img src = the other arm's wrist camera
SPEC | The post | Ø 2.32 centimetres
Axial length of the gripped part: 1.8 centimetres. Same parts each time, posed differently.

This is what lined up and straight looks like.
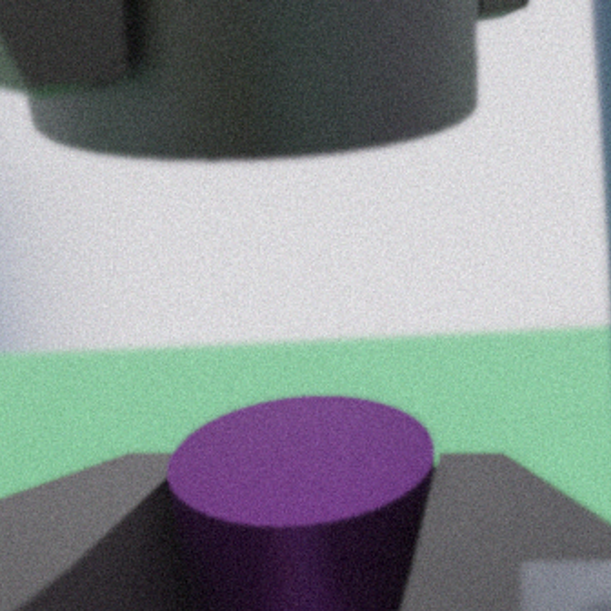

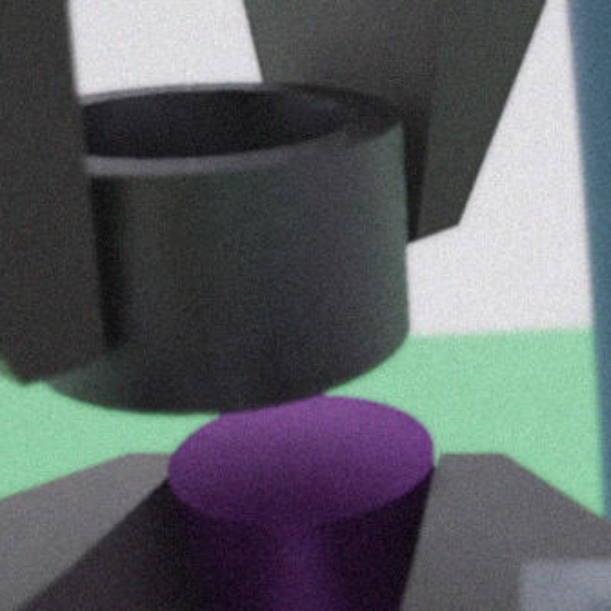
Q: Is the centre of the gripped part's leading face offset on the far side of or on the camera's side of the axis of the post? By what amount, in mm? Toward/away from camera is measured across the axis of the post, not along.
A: far side, 4.7 mm

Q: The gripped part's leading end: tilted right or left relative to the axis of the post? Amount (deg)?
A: 0.0°
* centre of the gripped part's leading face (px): (226, 332)
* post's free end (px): (303, 453)

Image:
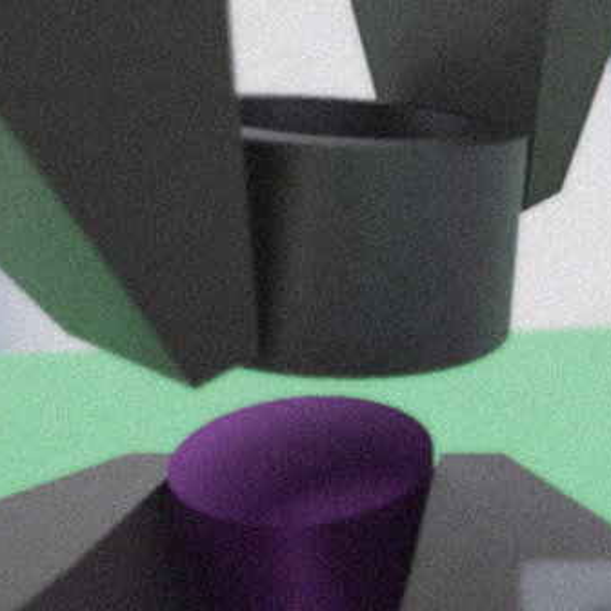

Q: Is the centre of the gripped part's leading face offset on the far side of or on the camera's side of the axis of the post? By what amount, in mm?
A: far side, 8.2 mm

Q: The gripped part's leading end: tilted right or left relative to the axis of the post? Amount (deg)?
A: left, 5.6°
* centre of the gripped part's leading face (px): (337, 319)
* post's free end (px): (303, 453)

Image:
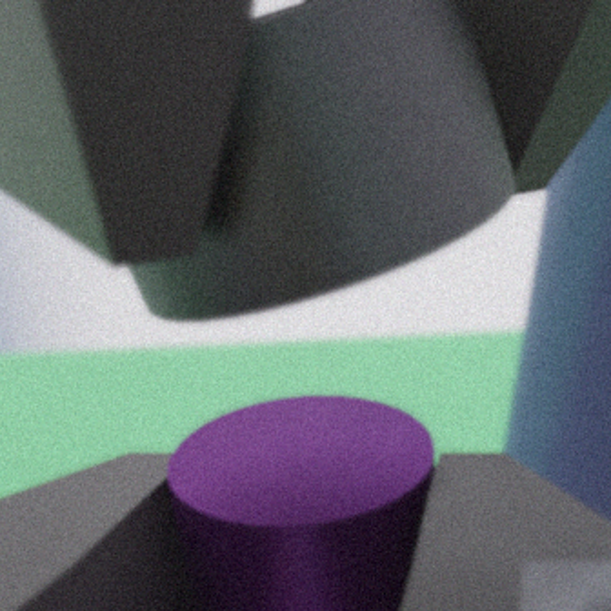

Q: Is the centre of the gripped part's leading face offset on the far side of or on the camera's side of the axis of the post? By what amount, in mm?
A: far side, 3.6 mm

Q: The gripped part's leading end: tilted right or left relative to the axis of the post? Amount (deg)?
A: right, 14.8°
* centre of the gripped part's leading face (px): (332, 243)
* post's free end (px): (303, 453)

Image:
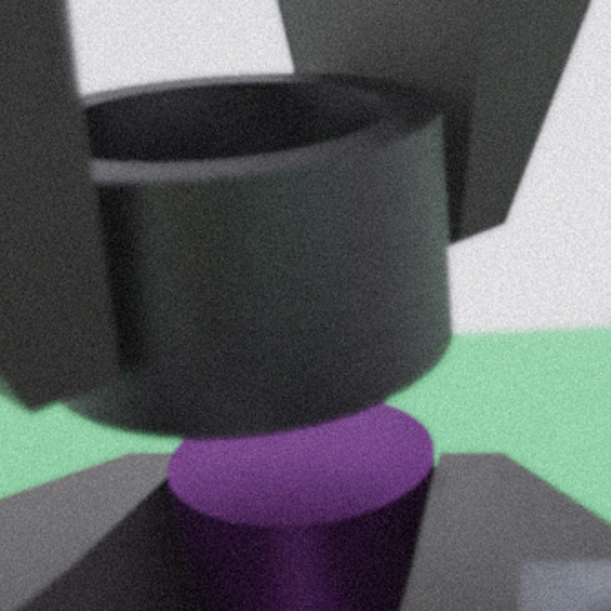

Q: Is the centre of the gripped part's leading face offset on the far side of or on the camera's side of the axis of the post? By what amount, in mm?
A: camera's side, 2.0 mm

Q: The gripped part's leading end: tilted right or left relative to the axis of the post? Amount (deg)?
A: right, 1.7°
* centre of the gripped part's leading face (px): (256, 343)
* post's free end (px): (303, 453)

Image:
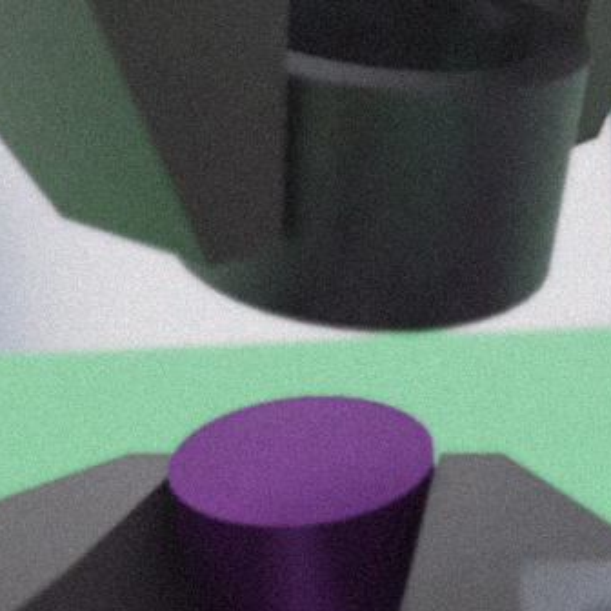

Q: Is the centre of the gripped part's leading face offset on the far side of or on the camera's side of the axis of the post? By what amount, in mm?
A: far side, 4.2 mm

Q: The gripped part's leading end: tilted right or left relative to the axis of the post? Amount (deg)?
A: left, 6.8°
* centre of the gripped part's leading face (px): (364, 238)
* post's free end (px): (303, 453)

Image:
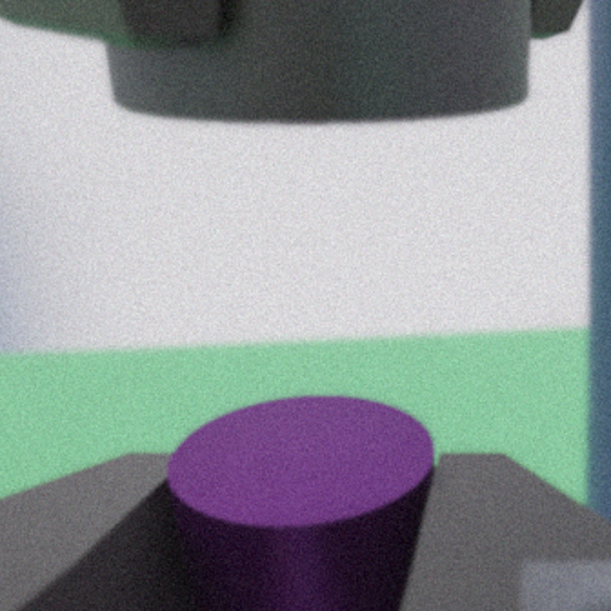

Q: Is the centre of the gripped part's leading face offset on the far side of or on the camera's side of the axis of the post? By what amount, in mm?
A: far side, 4.8 mm

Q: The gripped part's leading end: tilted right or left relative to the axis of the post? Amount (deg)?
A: left, 1.3°
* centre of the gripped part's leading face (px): (327, 98)
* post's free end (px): (303, 453)

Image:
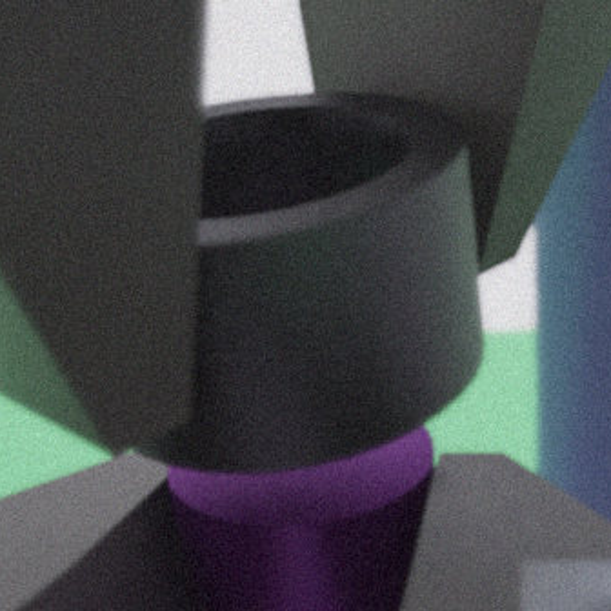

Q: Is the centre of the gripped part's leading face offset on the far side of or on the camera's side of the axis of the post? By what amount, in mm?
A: camera's side, 0.4 mm

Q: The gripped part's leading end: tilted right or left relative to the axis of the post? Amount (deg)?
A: right, 5.3°
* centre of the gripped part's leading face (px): (296, 365)
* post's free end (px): (303, 453)
